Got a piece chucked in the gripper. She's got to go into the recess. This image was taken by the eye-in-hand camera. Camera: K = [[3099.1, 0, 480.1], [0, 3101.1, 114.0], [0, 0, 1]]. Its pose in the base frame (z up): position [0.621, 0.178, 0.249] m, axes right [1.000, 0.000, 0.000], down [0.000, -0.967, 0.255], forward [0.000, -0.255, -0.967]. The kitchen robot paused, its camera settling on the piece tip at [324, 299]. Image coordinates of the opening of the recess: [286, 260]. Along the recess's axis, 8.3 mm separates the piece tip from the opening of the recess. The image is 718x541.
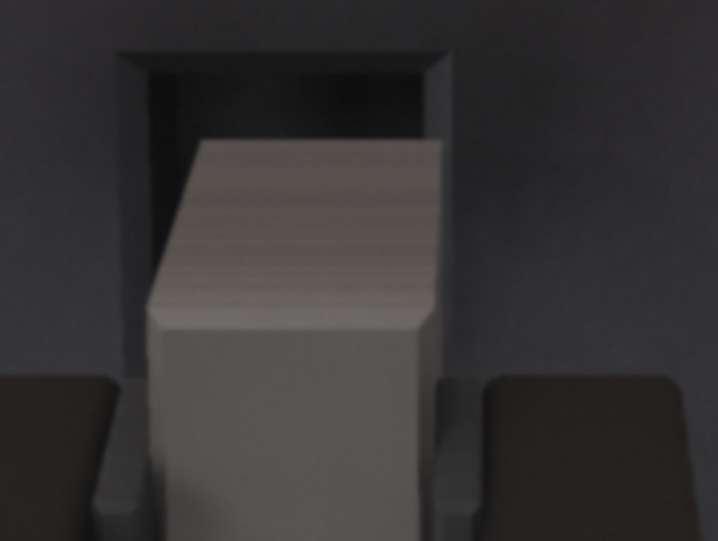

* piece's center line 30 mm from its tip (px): [297, 472]
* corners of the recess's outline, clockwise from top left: [143, 79], [423, 79], [425, 436], [154, 436]
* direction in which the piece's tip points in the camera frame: [0.00, -0.26, 0.97]
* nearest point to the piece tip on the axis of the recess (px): [278, 299]
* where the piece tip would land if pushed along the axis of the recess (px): [330, 259]
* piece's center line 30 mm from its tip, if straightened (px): [297, 471]
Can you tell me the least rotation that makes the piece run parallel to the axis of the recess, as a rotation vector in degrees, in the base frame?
[0, 0, 0]
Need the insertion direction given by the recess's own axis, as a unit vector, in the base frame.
[0.00, 0.00, -1.00]
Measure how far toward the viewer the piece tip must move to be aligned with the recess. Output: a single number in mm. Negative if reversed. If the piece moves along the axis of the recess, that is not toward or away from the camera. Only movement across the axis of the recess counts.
-0.6
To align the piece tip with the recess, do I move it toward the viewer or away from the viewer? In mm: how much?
away, 0.6 mm
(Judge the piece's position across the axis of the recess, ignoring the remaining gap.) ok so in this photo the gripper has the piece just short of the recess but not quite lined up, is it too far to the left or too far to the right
too far to the right
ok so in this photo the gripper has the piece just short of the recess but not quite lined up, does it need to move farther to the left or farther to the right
farther to the left
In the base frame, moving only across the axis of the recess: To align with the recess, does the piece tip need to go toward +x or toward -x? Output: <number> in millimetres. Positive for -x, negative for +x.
2.9
